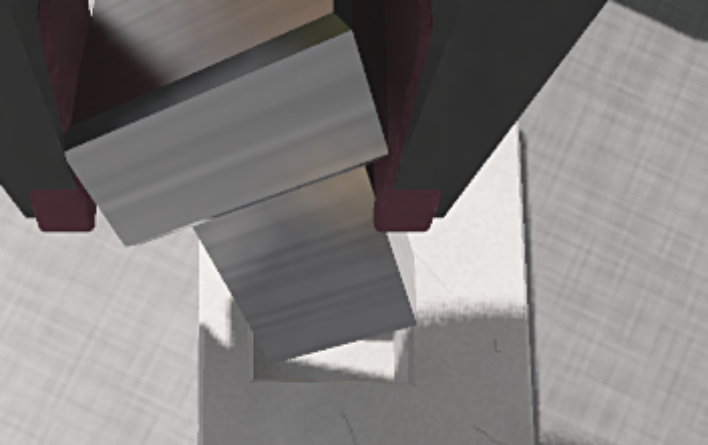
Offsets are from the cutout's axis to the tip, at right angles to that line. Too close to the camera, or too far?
Too close.

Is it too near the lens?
Yes

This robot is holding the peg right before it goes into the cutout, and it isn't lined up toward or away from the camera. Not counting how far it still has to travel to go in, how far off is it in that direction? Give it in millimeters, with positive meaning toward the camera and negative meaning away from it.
+1.7 mm

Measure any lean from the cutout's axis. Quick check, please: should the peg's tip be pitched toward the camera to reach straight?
No

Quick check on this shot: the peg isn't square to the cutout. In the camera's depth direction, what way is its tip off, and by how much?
Toward the camera, 8.1°

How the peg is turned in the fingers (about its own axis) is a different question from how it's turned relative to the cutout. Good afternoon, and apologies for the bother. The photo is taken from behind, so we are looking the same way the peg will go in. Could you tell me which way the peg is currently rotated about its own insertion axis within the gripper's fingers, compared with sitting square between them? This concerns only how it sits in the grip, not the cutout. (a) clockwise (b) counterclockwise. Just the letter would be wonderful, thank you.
a

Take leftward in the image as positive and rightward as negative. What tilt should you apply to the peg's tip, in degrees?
31.7°

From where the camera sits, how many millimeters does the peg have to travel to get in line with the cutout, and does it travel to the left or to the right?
0.7 mm, to the left
